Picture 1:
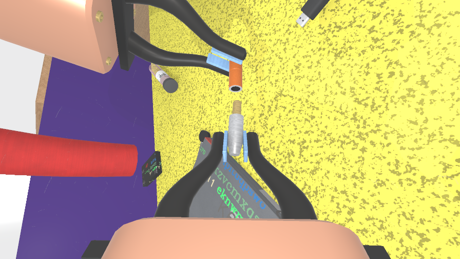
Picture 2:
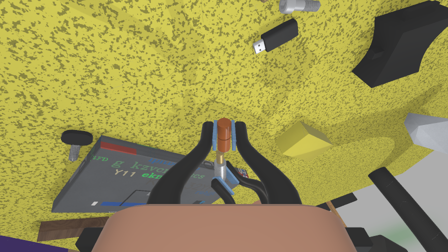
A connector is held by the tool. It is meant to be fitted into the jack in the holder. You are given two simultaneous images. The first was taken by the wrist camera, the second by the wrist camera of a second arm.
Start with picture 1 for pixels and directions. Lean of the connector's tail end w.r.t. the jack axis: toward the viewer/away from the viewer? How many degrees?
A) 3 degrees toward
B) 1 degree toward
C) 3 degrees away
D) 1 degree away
A
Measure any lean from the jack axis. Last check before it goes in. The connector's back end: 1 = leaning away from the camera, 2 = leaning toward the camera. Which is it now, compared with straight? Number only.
2
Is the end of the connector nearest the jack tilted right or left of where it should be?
right
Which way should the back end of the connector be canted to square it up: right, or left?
It should be canted right.
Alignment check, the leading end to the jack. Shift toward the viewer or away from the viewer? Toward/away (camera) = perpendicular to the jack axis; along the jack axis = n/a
Toward
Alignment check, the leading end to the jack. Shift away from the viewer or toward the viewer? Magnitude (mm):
Toward, 3.3 mm
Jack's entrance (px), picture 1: [235, 88]
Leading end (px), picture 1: [237, 101]
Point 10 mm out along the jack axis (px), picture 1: [235, 102]
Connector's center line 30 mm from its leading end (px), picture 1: [234, 145]
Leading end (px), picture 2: [219, 152]
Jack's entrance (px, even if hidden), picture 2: [223, 147]
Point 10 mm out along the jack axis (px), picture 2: [223, 156]
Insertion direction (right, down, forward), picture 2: [0.02, -0.73, -0.68]
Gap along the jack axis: 7.5 mm
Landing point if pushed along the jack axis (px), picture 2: [219, 145]
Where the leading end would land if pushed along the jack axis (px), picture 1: [237, 91]
